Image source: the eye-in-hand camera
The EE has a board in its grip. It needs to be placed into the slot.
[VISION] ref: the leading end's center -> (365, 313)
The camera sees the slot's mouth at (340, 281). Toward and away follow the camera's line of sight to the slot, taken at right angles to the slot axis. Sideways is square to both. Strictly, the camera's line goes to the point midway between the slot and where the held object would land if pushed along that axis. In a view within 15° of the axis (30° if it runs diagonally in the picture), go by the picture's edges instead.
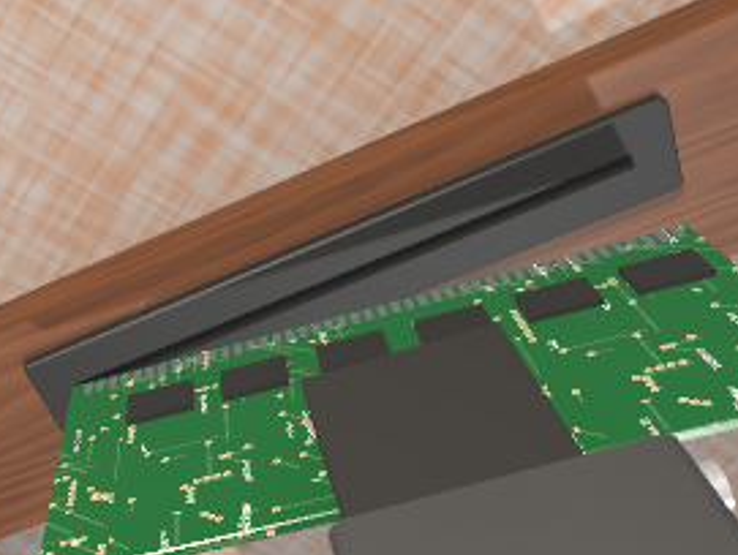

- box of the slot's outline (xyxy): [82, 157, 625, 391]
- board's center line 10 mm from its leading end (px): (375, 342)
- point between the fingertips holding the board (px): (411, 414)
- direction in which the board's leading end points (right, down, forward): [0.04, -0.46, 0.89]
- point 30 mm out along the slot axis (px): (383, 382)

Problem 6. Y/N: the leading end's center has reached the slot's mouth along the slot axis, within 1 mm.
no
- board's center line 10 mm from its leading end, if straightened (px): (380, 347)
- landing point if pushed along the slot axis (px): (348, 277)

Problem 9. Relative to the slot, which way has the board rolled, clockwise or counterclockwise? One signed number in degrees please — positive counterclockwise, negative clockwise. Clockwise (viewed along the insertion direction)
-7

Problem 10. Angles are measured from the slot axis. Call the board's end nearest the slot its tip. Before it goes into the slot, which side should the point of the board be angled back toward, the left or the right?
It should be angled back toward the left.

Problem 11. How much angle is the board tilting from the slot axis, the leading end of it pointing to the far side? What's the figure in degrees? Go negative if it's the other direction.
7

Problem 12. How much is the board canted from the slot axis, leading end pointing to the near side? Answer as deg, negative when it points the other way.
-7

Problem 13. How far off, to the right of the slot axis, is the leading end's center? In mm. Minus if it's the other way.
1.4

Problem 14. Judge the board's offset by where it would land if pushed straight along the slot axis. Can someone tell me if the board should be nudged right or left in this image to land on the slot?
It should be nudged left.
